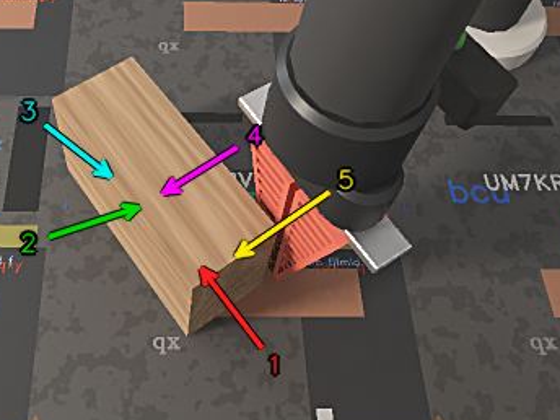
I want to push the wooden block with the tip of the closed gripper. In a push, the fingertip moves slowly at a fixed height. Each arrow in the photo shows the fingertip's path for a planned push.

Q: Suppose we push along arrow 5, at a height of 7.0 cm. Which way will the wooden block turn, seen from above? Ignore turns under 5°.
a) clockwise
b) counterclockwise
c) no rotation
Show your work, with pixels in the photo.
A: The push goes from [327, 193] to [237, 255].
In the photo, it goes mostly left.
The center of mass is at [159, 195]. Projected to the push's height, it's at [159, 167].
The push's line passes below the center of mass.
Pushing left, below the center of mass, turns it clockwise.
Answer: a
